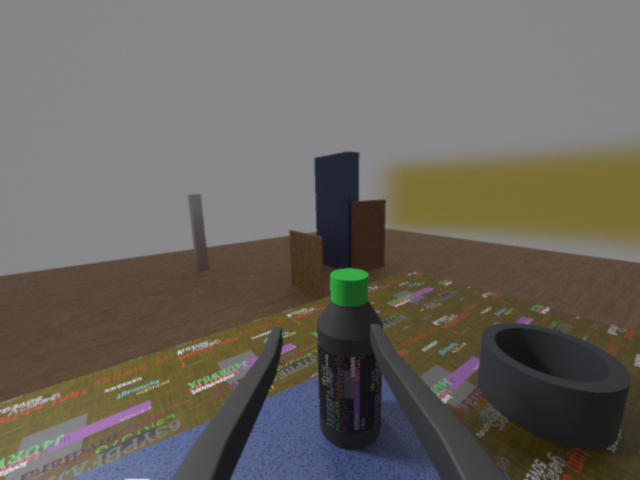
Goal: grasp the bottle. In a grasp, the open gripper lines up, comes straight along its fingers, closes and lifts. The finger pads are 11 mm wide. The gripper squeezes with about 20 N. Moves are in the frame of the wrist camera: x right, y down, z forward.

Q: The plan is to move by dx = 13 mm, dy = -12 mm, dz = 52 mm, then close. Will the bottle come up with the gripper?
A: Yes.

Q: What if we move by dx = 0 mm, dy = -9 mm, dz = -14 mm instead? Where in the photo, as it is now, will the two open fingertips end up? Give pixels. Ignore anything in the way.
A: (279, 327) and (375, 324)

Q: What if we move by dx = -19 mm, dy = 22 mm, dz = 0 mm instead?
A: (247, 375) and (335, 372)

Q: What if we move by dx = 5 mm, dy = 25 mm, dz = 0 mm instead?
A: (292, 381) and (379, 378)

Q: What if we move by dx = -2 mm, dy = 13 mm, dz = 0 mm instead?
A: (278, 359) and (366, 356)
